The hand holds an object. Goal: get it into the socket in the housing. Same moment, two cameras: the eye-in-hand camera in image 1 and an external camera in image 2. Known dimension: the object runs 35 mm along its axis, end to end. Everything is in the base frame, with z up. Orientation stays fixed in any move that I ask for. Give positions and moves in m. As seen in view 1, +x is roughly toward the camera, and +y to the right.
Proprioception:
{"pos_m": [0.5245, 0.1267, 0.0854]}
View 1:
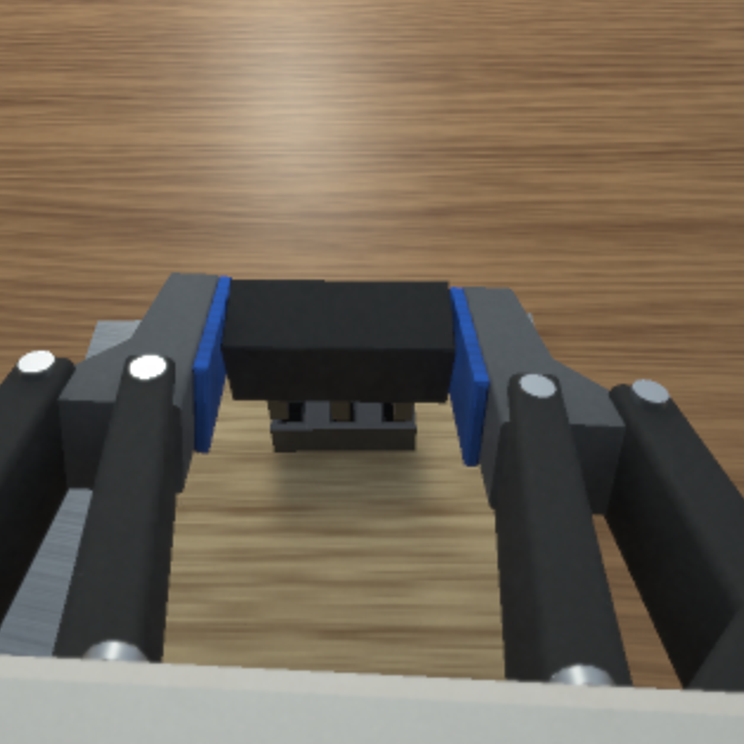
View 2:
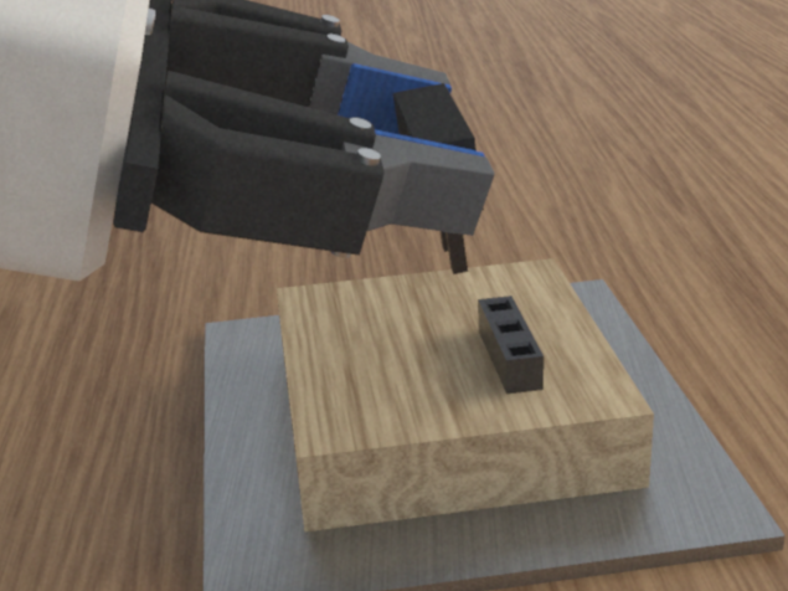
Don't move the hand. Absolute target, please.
[0.5245, 0.1267, 0.0854]
